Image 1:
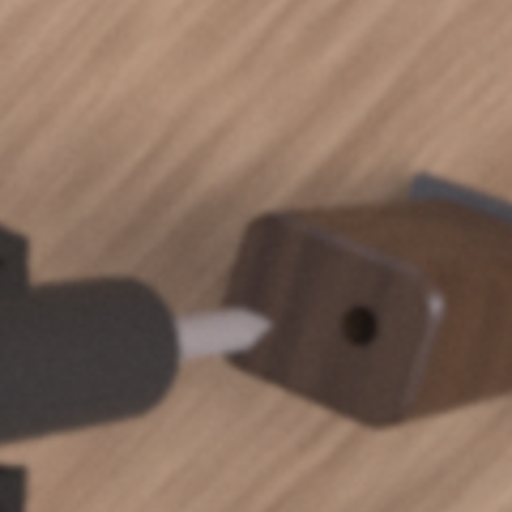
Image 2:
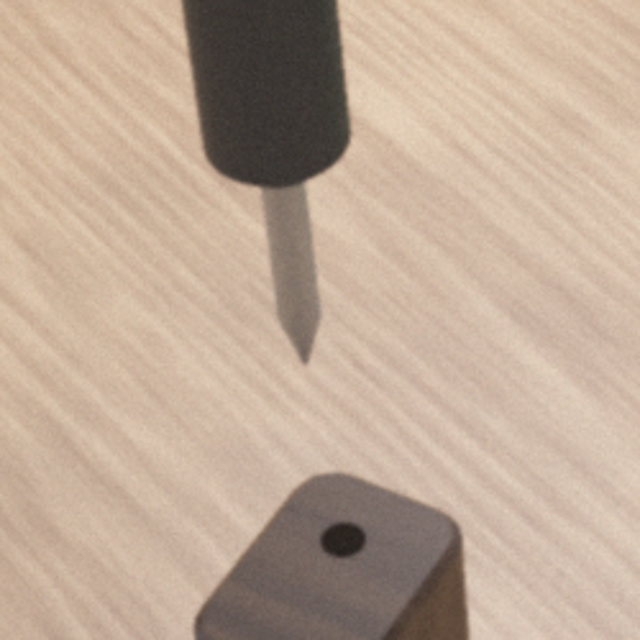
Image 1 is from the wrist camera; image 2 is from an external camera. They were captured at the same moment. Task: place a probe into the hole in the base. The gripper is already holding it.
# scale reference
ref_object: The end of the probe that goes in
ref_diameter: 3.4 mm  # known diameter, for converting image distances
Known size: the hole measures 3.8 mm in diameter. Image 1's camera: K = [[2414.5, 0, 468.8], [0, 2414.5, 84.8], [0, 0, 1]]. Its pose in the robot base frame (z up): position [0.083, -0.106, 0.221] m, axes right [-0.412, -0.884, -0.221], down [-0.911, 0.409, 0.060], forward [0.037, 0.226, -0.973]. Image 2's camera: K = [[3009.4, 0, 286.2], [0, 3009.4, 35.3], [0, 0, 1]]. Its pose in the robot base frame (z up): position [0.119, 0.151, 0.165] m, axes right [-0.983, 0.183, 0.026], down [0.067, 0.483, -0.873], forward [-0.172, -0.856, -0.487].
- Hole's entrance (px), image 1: [359, 325]
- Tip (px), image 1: [268, 324]
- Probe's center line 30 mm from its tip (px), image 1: [69, 355]
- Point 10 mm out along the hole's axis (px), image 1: [309, 335]
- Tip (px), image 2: [305, 362]
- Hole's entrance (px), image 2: [343, 539]
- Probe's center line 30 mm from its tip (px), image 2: [268, 68]
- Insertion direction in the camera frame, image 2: [0.08, 0.77, 0.63]
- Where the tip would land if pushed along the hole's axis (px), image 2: [324, 527]
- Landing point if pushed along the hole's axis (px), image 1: [370, 306]
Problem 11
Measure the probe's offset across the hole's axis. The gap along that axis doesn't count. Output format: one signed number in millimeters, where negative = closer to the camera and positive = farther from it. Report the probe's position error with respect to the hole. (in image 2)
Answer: 1.5
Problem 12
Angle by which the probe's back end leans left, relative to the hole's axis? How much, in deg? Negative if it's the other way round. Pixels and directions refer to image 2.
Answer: 1
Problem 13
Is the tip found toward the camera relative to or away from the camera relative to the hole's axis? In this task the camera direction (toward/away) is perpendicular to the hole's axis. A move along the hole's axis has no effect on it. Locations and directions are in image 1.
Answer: Toward
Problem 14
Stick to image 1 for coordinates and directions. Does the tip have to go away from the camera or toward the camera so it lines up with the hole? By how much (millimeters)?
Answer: Away, 1.4 mm
